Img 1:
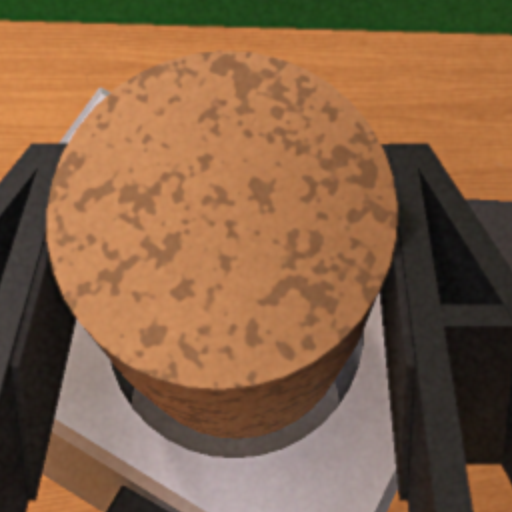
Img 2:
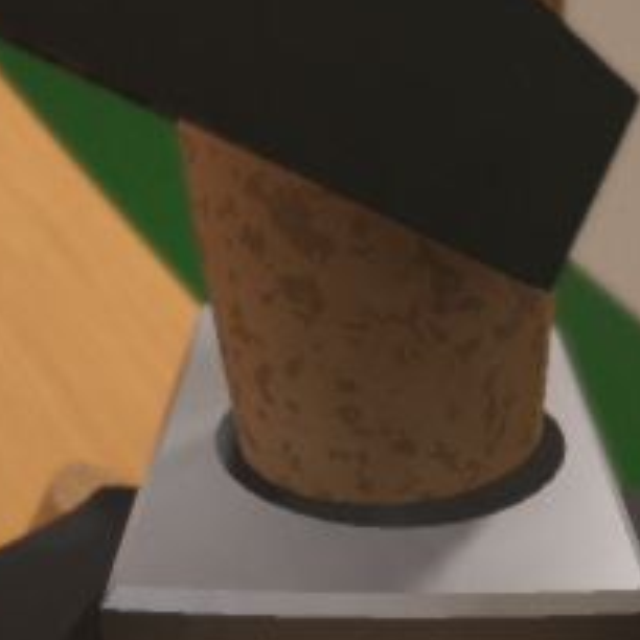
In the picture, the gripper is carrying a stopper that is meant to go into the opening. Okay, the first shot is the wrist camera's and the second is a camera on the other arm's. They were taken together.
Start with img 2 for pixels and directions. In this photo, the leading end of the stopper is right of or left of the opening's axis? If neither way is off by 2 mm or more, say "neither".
neither
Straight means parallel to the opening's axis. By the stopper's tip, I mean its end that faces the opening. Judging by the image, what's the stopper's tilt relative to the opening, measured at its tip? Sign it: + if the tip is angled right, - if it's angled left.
4°
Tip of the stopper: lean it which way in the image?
Left
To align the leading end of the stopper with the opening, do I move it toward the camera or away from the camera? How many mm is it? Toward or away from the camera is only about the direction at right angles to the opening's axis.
away, 0.4 mm
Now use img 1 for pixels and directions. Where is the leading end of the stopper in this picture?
(238, 322)
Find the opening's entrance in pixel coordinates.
(236, 323)
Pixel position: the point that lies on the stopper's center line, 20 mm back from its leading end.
(232, 277)
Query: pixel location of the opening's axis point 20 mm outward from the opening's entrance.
(236, 268)
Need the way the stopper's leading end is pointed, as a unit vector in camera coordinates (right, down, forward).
[0.00, 0.50, 0.87]
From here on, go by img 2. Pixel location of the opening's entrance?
(390, 435)
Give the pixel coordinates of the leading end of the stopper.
(390, 426)
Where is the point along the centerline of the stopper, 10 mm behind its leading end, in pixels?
(384, 326)
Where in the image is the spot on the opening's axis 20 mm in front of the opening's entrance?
(395, 231)
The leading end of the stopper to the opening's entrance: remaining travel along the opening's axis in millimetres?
1.1 mm
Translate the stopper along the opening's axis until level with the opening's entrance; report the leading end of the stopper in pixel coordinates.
(390, 437)
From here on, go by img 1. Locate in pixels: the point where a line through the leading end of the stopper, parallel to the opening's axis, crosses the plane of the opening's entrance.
(238, 325)
